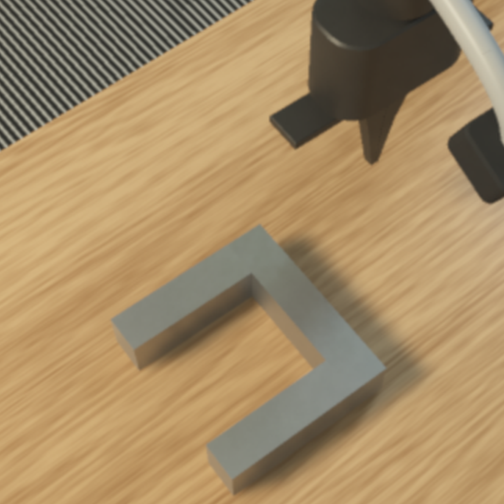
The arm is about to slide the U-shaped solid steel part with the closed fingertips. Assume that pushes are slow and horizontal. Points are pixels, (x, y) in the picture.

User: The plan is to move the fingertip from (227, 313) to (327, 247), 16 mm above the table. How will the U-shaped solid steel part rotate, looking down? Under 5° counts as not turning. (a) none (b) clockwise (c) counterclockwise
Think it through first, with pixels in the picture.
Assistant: In the picture, it goes mostly right.
The center of mass is at (261, 344).
The push's line passes above the center of mass.
Pushing right, above the center of mass, turns it clockwise.
Answer: b
